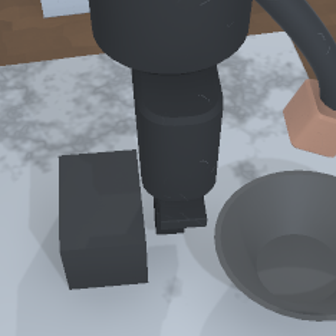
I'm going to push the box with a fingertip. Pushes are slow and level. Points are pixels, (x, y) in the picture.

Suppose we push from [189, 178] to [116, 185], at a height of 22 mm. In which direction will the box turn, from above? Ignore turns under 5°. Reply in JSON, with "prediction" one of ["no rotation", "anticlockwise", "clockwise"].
{"prediction": "anticlockwise"}
